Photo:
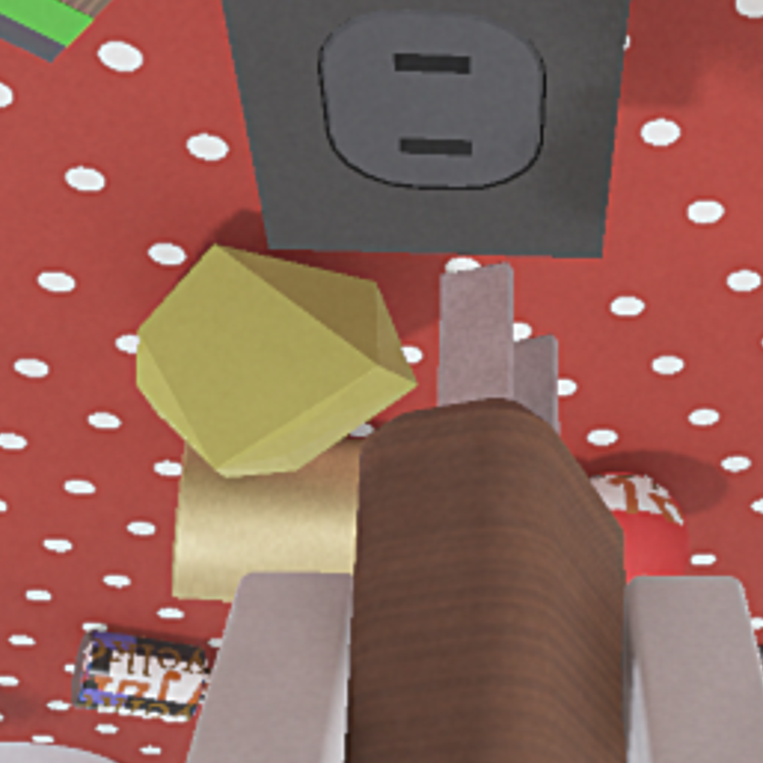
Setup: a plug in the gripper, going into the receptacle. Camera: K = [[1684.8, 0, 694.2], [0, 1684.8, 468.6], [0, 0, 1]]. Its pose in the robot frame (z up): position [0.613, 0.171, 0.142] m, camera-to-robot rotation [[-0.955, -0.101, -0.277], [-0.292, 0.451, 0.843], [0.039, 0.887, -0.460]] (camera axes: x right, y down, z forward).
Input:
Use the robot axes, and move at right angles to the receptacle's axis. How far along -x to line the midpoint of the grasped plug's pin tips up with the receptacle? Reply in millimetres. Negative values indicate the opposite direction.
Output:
-6.7
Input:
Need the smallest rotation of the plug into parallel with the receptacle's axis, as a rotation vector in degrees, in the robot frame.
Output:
[0, 0, 0]
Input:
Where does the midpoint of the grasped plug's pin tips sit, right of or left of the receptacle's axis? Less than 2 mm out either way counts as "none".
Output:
Right
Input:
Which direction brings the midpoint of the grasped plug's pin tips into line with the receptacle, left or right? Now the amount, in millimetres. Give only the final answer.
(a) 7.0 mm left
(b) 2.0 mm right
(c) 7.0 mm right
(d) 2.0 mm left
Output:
a
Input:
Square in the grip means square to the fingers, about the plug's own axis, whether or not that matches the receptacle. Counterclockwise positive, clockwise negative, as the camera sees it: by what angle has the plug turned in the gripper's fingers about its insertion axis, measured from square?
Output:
20°
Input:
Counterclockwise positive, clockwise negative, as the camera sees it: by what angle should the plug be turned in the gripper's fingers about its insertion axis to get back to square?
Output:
-20°
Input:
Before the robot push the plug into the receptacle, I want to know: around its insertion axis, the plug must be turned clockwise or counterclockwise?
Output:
Clockwise
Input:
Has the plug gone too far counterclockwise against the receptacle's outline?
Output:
Yes
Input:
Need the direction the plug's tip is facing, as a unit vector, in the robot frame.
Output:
[0.00, 0.00, -1.00]
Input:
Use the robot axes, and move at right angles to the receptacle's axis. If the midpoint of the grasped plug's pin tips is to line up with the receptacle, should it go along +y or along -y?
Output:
+y
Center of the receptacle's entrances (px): (434, 106)
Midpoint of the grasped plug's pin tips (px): (502, 306)
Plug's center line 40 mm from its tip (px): (497, 717)
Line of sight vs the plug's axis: 57°
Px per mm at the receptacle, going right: 10.2
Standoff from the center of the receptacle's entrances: 23.8 mm
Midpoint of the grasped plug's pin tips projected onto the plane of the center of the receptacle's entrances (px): (505, 104)
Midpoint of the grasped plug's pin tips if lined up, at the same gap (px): (426, 308)
